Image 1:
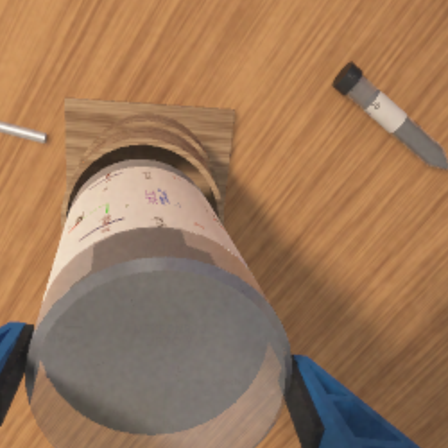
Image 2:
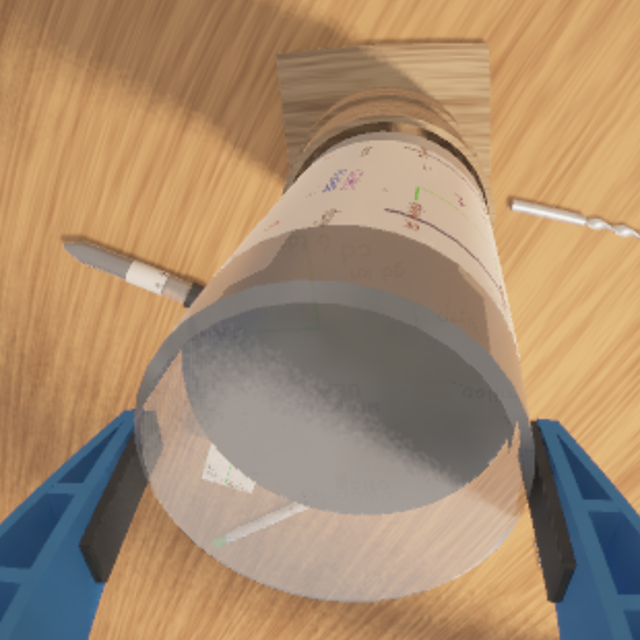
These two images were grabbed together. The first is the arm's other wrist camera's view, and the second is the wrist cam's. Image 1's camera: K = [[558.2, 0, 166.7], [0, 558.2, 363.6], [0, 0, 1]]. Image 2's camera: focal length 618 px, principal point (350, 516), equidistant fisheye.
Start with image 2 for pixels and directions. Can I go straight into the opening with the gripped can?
No. Tilt the gripped can's tail end 4° to the right, pivoting on its leading end. Then slide it straight in.
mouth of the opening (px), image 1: (142, 225)
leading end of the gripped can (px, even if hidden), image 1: (140, 235)
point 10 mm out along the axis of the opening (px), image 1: (142, 232)
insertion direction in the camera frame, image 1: [-0.01, -0.48, 0.88]
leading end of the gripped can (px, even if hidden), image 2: (389, 224)
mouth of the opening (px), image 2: (387, 218)
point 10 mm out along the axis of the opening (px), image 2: (387, 228)
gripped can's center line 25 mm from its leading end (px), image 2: (381, 252)
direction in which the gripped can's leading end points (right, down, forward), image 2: [0.13, -0.70, 0.71]
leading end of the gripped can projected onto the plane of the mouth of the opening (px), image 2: (389, 215)
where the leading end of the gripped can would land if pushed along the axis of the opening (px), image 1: (141, 228)
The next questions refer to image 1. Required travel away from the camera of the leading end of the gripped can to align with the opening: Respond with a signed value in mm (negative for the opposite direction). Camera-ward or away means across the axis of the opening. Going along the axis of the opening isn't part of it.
-1.2
